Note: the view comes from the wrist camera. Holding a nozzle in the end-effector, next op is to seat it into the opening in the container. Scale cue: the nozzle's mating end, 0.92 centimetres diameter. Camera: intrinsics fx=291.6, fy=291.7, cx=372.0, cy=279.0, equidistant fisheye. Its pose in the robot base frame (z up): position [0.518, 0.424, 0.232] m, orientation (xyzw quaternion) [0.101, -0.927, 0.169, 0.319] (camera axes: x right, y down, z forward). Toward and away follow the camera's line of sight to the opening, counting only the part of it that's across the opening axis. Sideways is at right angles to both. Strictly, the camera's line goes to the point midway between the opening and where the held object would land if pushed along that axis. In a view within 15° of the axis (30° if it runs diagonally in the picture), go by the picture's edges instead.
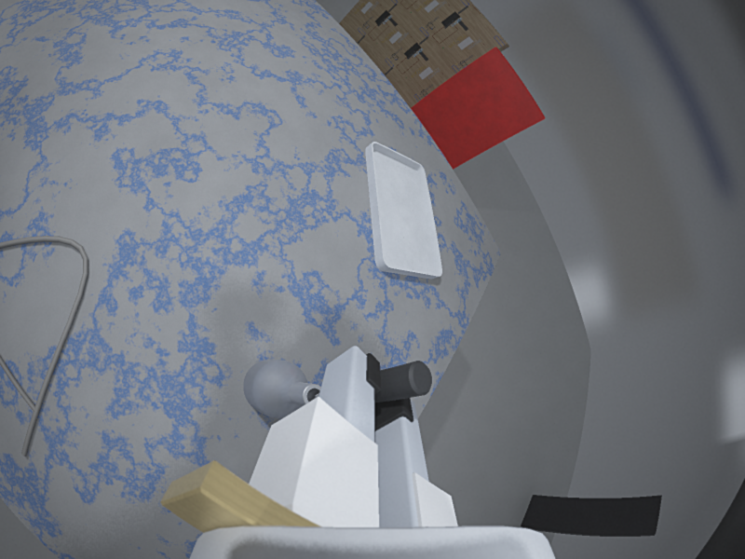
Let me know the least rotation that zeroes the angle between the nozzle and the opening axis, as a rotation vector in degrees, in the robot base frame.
[-9, 3, 0]
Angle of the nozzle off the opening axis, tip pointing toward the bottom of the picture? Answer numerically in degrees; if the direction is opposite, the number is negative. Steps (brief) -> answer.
Tip at [316, 396]
50 mm back along its center line: [384, 385]
If it were straight, that would be at [379, 406]
The difference has a component of 21.3 px toward the top of the picture
At about 2.56 px/mm, that's 21.3 / 2.56 = 8.3 mm
Its back end leans asin(8.3 / 50) = 10° that way, so its tip points toward the bottom of the picture
Final answer: +10
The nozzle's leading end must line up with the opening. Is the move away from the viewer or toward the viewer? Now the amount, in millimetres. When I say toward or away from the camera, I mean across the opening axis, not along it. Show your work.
Tip at [316, 396], opening at [314, 396]
Gap along the axis ≈ 15.9 mm
Pushed straight in, it lands at [303, 394]
Its miss has a component of 11.2 px toward the viewer
Scale that way ≈ 1.57 px/mm
Offset = 11.2 / 1.57 = 7.1 mm
Final answer: 7.1 mm away
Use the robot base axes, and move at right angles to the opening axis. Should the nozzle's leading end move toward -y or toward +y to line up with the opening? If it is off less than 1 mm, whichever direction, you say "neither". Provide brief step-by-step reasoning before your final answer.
Move toward the bottom of the picture ≈ 0.0 mm, along [0.07, 1.00, 0.00]
Move away from the viewer ≈ 7.1 mm, along [-1.00, 0.07, 0.00]
y: 0.0 × 1.0 + 7.1 × 0.07 = 0.5 mm
Final answer: neither
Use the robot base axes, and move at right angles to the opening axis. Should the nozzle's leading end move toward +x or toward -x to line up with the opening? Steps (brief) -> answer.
Move toward the bottom of the picture ≈ 0.0 mm, along [0.07, 1.00, 0.00]
Move away from the viewer ≈ 7.1 mm, along [-1.00, 0.07, 0.00]
x: 0.0 × 0.07 + 7.1 × -1.0 = -7.1 mm
Final answer: -x
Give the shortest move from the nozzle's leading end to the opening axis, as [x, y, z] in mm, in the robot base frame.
[-7.1, 0.5, 0.0]
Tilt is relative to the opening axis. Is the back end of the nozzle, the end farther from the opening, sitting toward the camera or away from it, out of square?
Away from it
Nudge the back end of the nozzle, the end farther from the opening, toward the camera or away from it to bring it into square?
Toward the camera
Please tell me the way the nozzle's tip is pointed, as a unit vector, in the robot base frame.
[0.05, 0.16, -0.99]
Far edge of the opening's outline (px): [321, 397]
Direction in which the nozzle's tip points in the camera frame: [-0.67, 0.38, 0.64]
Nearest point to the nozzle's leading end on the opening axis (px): [328, 398]
